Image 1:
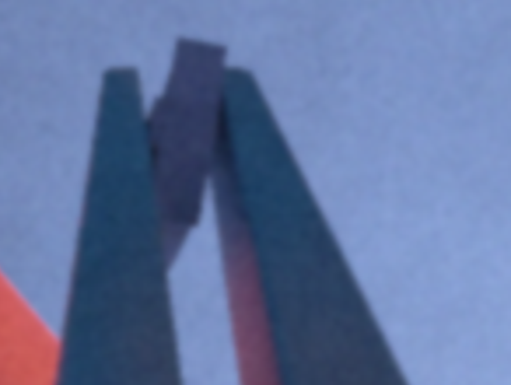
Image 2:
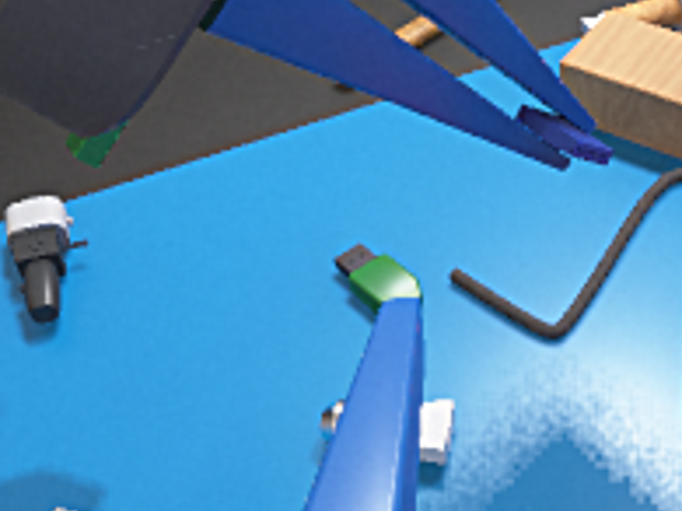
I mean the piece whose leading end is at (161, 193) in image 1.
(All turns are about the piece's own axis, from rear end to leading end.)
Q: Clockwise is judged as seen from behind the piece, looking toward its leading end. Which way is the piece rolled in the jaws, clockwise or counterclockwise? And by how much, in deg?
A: Clockwise, 12 deg
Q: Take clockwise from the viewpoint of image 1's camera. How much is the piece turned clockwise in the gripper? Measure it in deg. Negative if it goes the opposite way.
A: 12
